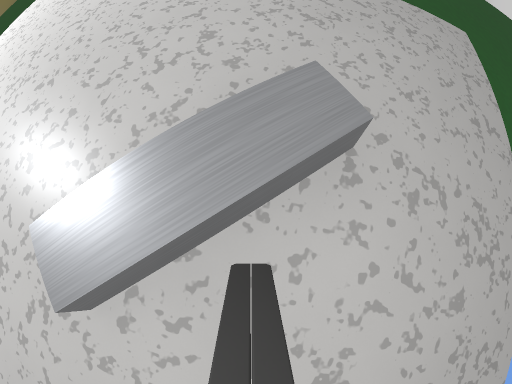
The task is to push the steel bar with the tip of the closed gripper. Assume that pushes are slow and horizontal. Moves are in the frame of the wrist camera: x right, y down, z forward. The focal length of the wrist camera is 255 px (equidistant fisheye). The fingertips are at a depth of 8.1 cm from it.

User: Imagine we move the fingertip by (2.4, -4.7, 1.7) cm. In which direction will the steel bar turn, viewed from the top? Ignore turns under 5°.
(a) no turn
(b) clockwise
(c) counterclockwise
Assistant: c

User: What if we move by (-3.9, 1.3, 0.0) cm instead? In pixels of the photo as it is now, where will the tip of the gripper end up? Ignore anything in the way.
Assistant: (143, 294)

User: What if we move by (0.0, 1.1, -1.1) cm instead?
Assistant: (250, 313)

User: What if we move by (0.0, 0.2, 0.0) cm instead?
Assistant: (250, 274)
